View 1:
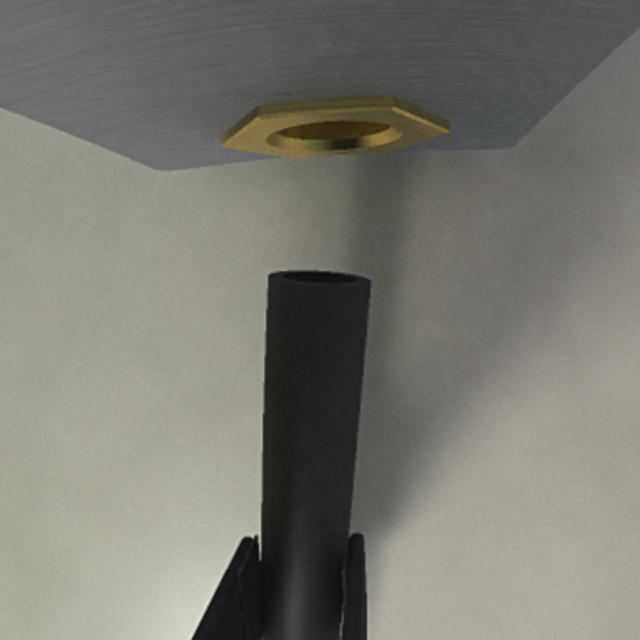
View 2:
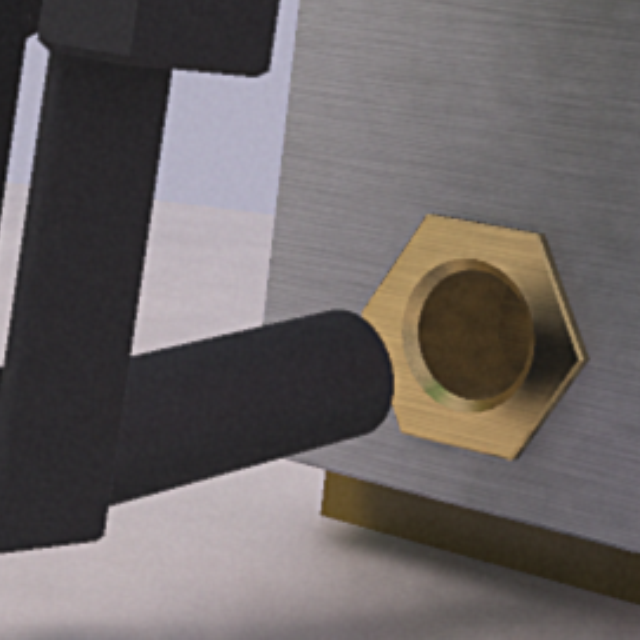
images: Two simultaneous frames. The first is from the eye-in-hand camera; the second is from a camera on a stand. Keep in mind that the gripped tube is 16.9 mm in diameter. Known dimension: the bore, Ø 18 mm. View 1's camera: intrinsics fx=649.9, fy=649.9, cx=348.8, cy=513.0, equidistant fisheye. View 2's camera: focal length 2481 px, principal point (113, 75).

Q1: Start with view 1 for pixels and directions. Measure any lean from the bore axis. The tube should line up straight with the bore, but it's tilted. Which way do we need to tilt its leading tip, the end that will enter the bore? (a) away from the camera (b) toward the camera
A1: a

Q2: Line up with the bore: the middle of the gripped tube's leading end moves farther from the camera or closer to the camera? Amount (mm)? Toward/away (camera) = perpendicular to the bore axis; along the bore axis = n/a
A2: Closer, 4.8 mm

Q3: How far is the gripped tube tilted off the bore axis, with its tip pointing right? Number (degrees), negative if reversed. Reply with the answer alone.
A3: 7

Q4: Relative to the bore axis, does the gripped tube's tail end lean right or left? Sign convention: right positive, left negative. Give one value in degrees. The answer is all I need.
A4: -7
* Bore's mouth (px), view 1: (334, 137)
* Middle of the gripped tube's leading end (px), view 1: (319, 277)
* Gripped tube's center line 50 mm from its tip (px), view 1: (304, 540)
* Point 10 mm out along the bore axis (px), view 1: (337, 197)
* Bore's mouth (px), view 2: (466, 335)
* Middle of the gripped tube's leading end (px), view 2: (346, 372)
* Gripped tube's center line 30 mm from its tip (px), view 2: (179, 415)
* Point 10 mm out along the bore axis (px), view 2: (426, 339)
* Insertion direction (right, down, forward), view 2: [0.64, 0.03, 0.77]
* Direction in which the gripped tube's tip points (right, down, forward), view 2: [0.75, -0.10, 0.66]
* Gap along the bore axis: 22.5 mm
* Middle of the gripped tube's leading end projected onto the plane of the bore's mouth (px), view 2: (439, 363)
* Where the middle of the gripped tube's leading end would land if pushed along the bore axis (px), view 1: (312, 144)
